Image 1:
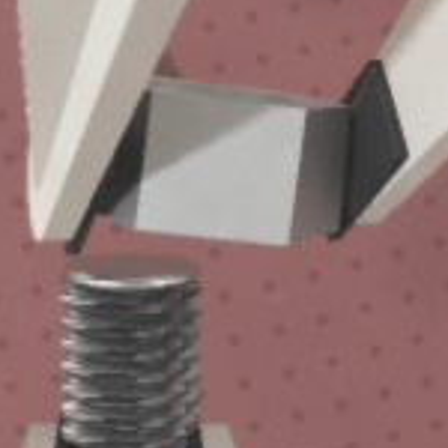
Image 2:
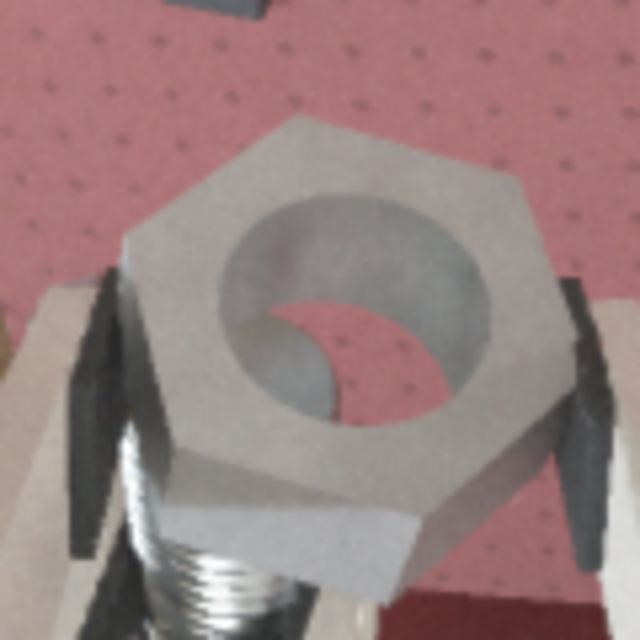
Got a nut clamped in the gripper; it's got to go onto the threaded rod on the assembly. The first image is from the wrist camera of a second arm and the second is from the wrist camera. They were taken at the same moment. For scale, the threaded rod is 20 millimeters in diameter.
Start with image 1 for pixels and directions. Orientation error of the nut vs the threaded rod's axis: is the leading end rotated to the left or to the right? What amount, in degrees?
left, 7°

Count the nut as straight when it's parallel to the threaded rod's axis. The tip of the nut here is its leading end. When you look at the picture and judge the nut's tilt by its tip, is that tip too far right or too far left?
The tip is too far left.

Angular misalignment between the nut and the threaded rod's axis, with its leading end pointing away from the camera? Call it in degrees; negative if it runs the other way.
1

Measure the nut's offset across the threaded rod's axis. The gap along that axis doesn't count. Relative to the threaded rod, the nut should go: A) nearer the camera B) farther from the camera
B

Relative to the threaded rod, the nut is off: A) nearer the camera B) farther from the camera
A
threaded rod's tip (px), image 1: [130, 264]
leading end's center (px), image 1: [202, 216]
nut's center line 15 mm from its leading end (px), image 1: [217, 105]
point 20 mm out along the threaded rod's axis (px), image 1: [130, 119]
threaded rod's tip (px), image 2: [229, 391]
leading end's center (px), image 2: [327, 408]
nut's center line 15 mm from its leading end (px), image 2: [352, 319]
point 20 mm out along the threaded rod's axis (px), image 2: [224, 261]
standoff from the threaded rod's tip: 7.1 mm
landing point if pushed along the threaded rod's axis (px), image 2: [326, 450]
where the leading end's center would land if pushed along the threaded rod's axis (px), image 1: [202, 268]
